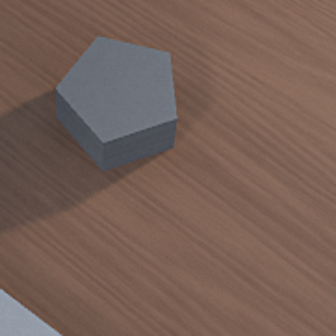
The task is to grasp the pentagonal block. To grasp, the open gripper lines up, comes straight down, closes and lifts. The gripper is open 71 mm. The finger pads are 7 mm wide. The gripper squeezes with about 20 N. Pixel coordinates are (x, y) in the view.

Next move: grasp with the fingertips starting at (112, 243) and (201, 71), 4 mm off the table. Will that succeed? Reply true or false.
false
